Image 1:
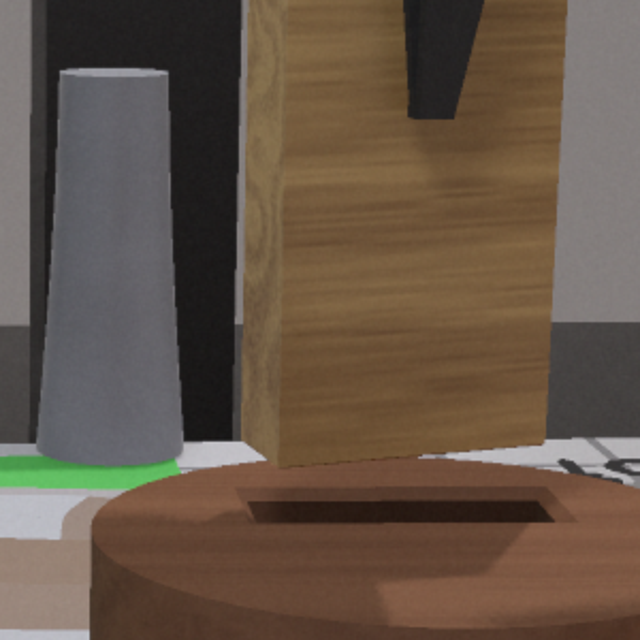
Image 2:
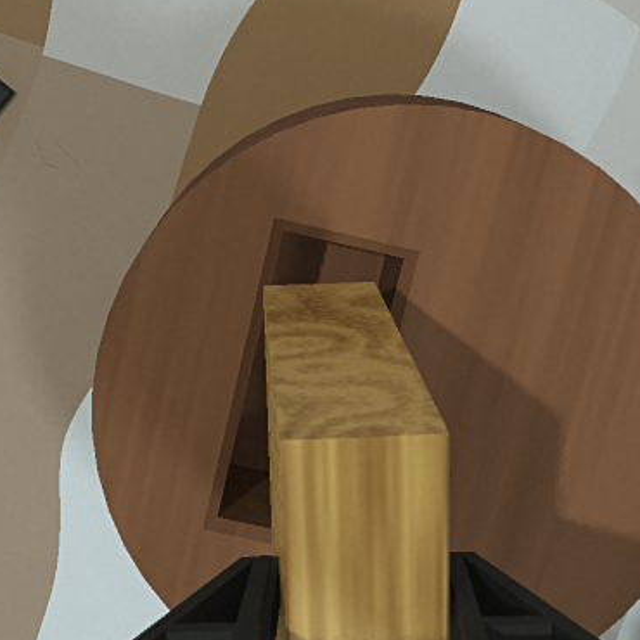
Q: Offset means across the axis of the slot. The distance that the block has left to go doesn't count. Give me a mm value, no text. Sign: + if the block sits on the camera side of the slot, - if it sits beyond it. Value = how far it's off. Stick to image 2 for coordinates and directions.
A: -3

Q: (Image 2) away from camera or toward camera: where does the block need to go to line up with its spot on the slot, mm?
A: toward camera, 3 mm

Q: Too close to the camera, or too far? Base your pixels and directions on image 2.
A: Too far.

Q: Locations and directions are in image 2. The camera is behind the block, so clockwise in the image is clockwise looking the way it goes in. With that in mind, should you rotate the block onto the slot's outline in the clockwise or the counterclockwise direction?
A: Rotate it in the clockwise direction.

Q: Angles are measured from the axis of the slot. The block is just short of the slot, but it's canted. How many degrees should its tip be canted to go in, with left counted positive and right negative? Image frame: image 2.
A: -2°

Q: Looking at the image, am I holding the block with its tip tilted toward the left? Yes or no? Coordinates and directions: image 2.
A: Yes

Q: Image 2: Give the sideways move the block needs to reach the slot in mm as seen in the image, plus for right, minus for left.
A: -2 mm

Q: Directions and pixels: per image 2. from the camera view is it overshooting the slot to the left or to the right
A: to the right
